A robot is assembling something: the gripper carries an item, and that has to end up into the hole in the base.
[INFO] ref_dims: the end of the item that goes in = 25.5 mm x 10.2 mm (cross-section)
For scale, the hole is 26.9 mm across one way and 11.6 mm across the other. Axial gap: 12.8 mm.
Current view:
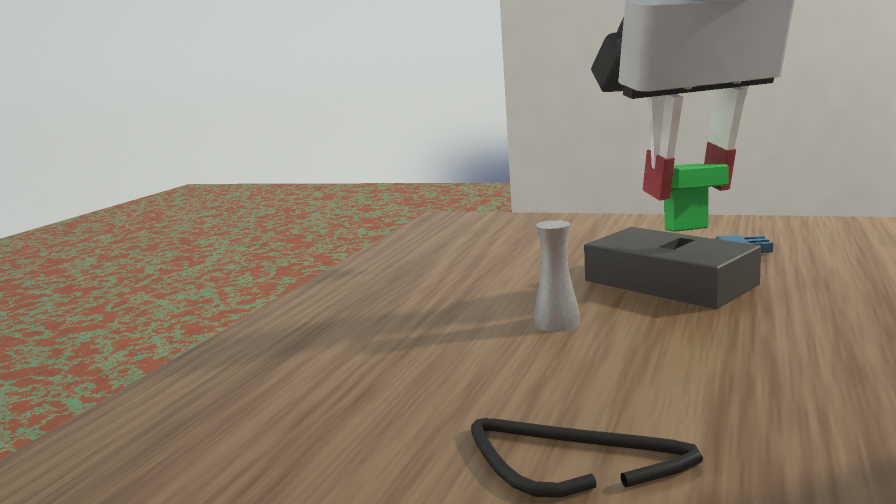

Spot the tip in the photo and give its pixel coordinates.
x=686, y=229

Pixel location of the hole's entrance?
x=676, y=243

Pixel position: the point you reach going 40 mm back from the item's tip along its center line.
x=685, y=166

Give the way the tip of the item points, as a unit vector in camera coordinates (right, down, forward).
[0.06, 0.99, 0.15]

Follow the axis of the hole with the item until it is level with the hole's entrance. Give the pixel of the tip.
x=686, y=248

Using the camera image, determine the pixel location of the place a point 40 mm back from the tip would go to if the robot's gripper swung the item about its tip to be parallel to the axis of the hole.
x=686, y=167

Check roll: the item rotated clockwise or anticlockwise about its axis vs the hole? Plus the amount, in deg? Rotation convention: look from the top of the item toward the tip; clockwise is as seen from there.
clockwise, 24.0°

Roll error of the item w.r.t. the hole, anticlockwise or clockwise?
clockwise

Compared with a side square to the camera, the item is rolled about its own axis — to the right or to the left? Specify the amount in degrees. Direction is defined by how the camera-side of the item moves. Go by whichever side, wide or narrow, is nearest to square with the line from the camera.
right, 35.9°

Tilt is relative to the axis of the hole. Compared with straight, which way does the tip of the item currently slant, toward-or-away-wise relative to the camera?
Toward the camera

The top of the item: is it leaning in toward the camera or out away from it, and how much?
Out away from the camera, 6.7 degrees

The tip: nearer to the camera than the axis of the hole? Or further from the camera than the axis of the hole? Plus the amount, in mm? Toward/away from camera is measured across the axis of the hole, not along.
Hard to tell from this view: probably between 20.0 mm nearer and 10.0 mm nearer. I'd look again from closer, or from another side.

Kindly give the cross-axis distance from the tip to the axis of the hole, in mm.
13.2 mm
